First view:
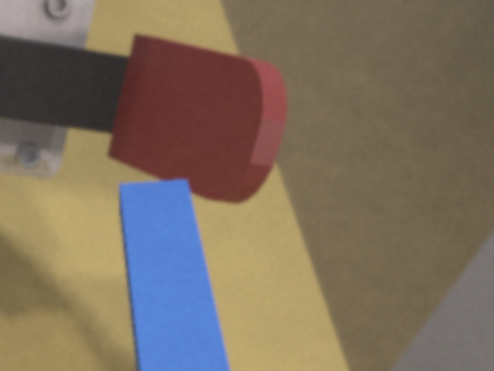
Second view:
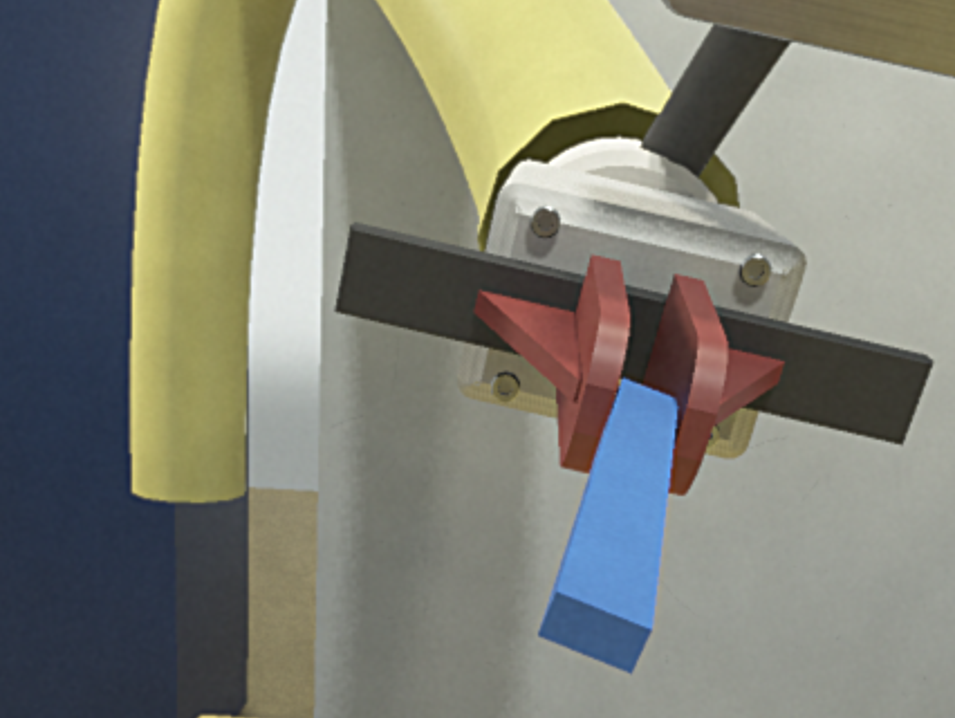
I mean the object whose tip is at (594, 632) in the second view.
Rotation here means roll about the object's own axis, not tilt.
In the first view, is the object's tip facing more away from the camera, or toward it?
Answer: Away

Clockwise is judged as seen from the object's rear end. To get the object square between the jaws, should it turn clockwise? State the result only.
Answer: Yes

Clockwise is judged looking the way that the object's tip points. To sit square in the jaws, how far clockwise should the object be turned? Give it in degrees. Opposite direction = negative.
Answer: 7

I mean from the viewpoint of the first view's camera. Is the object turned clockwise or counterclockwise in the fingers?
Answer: Counterclockwise
